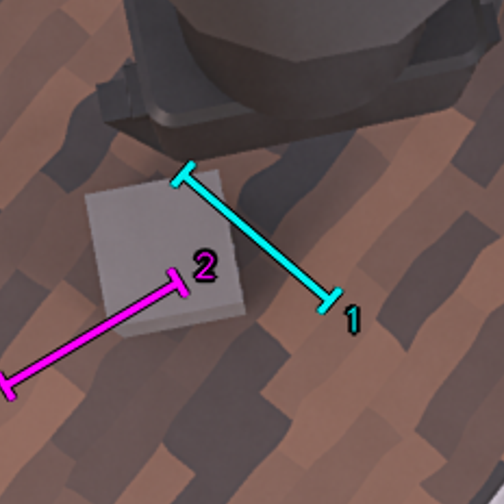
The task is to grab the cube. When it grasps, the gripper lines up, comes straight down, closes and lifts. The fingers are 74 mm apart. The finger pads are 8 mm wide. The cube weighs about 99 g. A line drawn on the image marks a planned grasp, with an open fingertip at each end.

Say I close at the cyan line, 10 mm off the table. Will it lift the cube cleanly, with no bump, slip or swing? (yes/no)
no
